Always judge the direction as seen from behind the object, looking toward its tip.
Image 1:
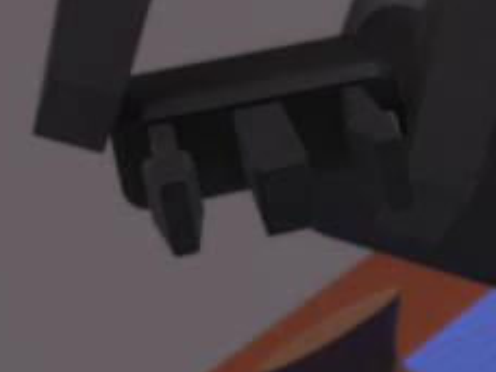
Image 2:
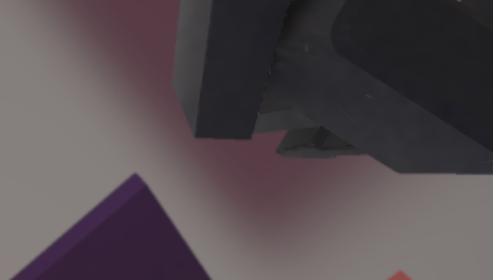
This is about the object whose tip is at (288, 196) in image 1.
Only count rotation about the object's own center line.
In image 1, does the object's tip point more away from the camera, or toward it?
Toward
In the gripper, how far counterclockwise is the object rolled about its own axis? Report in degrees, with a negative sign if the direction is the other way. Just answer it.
-27
